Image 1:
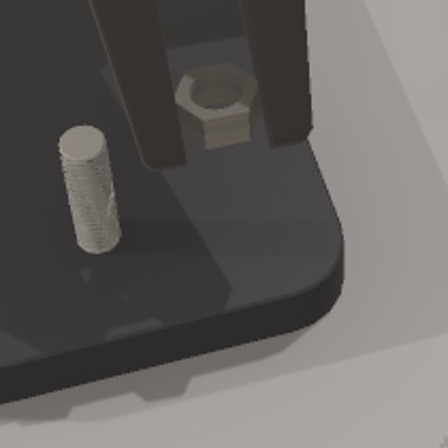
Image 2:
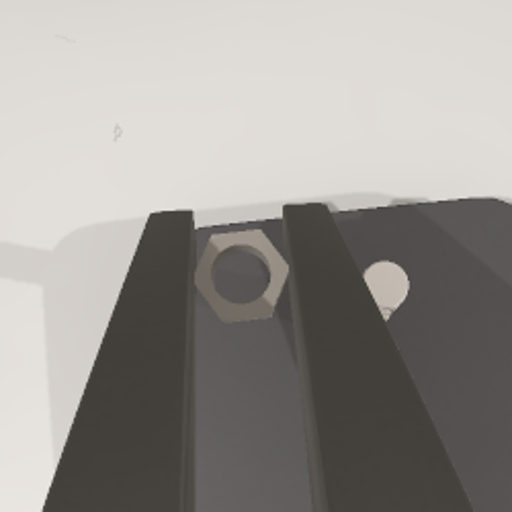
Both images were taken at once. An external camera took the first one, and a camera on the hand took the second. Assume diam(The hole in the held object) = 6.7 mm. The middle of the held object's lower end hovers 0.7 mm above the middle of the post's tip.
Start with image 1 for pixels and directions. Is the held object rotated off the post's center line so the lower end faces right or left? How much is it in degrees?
0 deg
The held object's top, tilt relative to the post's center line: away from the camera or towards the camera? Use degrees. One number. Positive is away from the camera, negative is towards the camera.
6
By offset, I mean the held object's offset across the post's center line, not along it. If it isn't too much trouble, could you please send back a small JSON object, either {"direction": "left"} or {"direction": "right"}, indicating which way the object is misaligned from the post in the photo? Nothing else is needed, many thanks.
{"direction": "right"}
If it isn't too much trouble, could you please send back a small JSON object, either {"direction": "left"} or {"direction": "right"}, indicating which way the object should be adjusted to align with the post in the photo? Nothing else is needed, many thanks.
{"direction": "left"}
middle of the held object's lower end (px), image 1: [218, 121]
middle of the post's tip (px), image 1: [81, 141]
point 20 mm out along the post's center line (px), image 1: [61, 29]
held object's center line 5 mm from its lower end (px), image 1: [216, 91]
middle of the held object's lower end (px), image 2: [242, 280]
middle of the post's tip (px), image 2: [385, 283]
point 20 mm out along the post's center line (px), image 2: [419, 233]
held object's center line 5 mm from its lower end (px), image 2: [240, 274]
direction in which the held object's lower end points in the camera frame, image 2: [0.06, 0.13, 0.99]
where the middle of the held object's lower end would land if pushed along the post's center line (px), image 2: [242, 281]
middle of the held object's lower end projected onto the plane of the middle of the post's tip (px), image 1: [219, 124]
